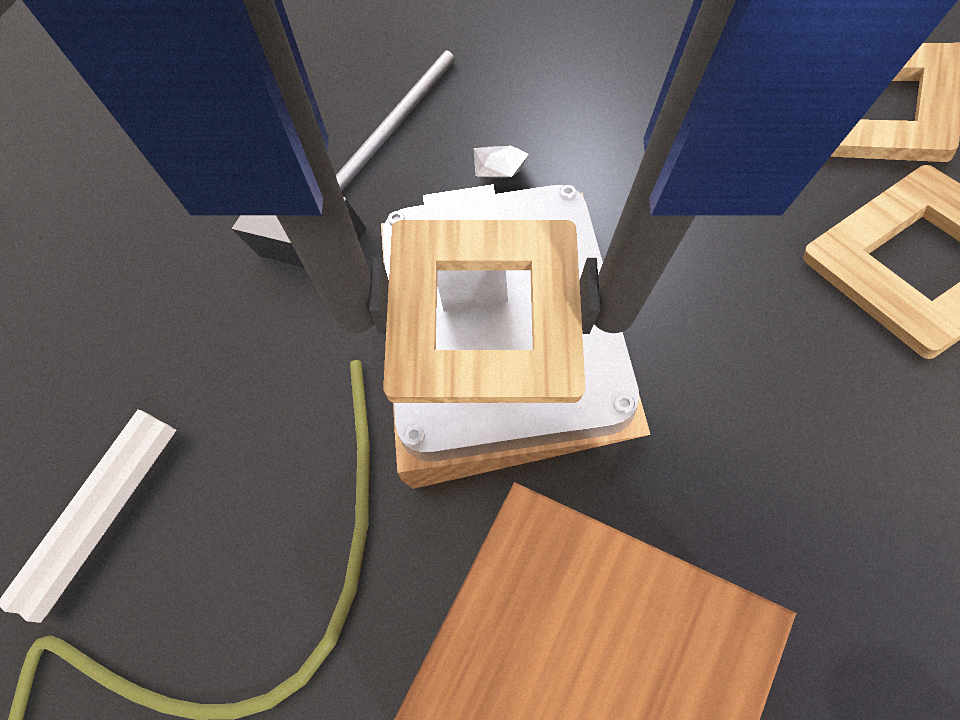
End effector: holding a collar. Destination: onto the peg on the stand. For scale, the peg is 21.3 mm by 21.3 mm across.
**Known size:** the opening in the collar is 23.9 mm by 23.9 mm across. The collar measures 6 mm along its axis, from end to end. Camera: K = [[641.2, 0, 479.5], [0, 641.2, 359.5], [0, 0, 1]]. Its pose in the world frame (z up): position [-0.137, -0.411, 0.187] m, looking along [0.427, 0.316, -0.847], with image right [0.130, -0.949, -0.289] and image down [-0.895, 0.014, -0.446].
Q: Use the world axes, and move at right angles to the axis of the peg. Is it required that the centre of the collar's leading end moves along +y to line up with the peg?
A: yes
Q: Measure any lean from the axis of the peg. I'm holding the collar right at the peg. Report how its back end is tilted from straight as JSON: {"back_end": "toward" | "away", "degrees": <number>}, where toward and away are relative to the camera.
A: {"back_end": "toward", "degrees": 11}
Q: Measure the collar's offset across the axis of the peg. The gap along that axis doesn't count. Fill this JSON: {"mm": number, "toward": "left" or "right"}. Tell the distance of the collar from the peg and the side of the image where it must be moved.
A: {"mm": 2.1, "toward": "left"}
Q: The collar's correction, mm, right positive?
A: -2.1 mm
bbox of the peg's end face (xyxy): [422, 184, 503, 250]
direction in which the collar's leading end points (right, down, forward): [0.00, 0.33, 0.94]
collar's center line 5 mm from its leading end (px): (484, 305)
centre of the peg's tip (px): (462, 216)
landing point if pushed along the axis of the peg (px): (486, 327)
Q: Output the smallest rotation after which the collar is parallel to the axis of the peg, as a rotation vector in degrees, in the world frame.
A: [-6, 9, 2]
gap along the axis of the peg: 0.69 cm
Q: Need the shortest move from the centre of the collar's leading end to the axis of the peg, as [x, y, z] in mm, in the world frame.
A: [37.4, 12.2, 0.4]
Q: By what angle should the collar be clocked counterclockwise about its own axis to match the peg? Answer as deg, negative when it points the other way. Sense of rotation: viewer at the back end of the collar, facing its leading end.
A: 8
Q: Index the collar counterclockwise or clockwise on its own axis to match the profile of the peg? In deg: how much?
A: 8° counterclockwise
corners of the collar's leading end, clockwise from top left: (394, 231), (573, 231), (582, 403), (386, 403)
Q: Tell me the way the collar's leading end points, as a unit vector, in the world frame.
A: [0.11, 0.30, -0.95]
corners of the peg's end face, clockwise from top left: (422, 195), (493, 184), (503, 238), (429, 250)
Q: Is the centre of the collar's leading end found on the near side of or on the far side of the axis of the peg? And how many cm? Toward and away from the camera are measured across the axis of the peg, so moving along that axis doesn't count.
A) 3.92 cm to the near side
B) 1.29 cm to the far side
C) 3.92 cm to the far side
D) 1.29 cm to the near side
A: A
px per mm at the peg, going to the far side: 2.6
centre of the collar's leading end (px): (484, 313)
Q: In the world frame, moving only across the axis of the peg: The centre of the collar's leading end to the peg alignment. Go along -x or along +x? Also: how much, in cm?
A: 3.74 cm +x
